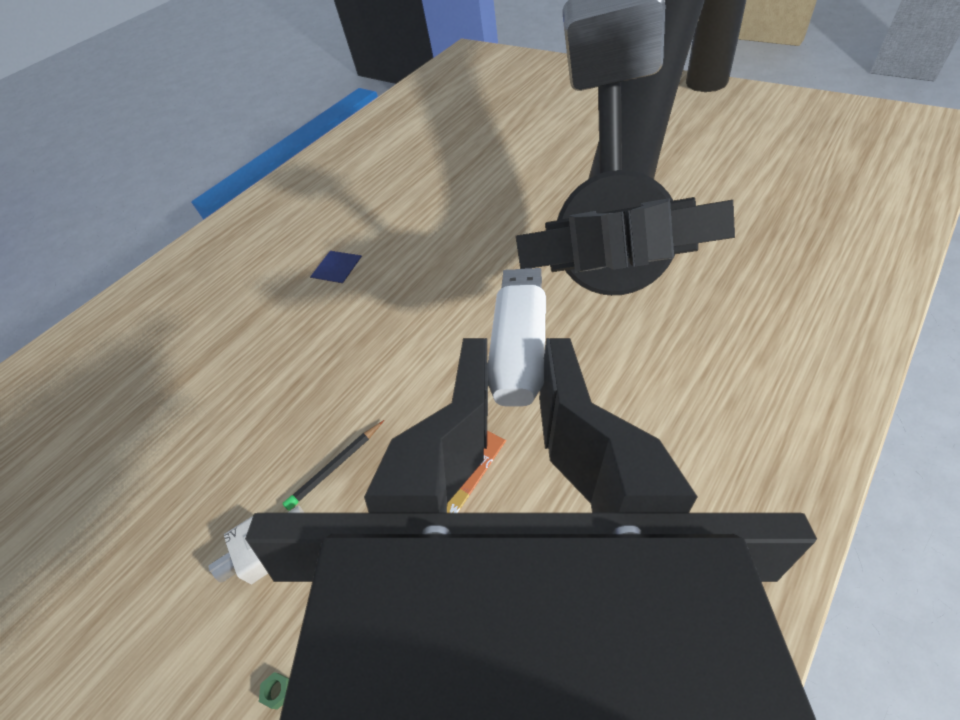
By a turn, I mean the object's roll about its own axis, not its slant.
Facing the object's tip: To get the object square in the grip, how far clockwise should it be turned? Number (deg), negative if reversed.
-7.6
